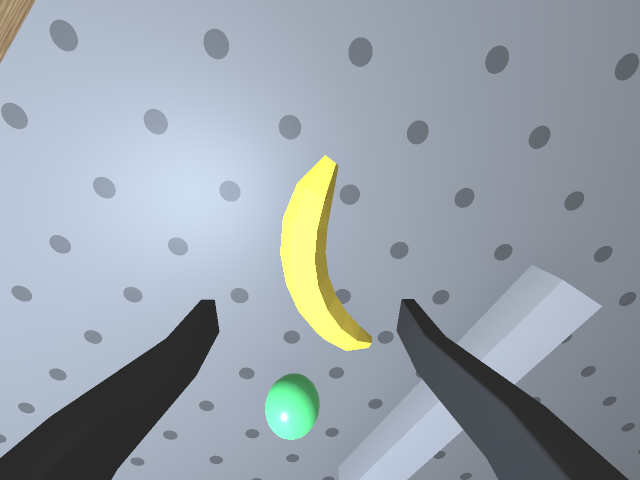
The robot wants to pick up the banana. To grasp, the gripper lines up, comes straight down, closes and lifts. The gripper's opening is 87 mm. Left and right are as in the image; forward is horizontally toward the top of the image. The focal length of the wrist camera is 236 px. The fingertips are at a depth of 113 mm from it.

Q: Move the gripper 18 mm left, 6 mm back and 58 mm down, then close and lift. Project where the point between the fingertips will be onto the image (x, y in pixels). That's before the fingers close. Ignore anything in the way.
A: [284, 272]

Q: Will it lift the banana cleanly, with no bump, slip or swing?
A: Yes
